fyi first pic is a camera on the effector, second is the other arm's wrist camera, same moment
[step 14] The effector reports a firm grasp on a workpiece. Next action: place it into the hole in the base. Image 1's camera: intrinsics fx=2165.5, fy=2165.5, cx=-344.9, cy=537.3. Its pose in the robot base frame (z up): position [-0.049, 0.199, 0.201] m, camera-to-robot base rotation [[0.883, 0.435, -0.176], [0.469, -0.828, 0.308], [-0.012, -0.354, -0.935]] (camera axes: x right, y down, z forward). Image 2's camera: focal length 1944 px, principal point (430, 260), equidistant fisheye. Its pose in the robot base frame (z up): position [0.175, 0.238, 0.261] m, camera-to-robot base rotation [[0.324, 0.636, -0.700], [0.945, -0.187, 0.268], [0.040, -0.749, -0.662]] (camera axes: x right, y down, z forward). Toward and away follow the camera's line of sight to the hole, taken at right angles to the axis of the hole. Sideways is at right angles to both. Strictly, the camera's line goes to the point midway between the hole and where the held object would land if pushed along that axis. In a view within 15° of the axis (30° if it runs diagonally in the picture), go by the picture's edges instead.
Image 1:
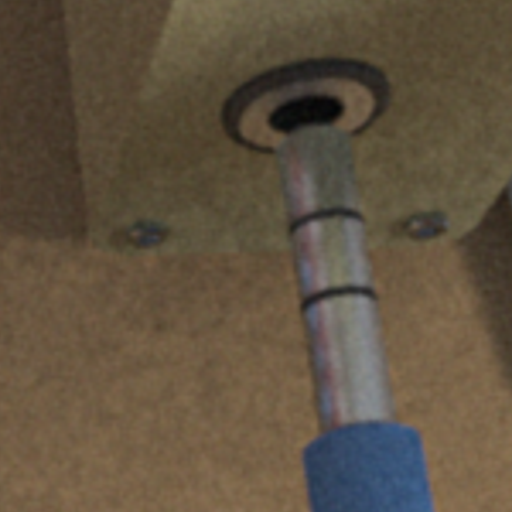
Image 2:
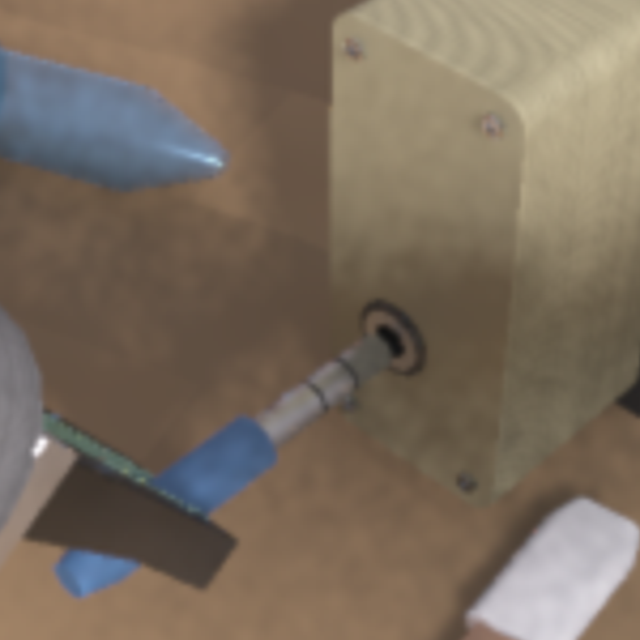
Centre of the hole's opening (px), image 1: (306, 114)
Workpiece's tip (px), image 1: (311, 135)
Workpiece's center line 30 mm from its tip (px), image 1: (360, 446)
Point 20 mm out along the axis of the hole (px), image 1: (337, 315)
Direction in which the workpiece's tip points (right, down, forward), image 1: [-0.03, -0.93, 0.35]
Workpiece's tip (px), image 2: (381, 347)
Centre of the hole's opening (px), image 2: (390, 340)
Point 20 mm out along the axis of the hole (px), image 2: (307, 401)
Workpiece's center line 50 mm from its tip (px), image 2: (164, 509)
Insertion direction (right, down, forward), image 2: [0.66, -0.48, 0.58]
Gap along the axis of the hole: 2.3 mm
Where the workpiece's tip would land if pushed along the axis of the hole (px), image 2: (390, 340)
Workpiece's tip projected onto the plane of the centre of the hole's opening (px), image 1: (307, 113)
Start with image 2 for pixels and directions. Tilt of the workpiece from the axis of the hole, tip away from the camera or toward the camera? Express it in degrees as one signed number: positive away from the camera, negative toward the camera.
0
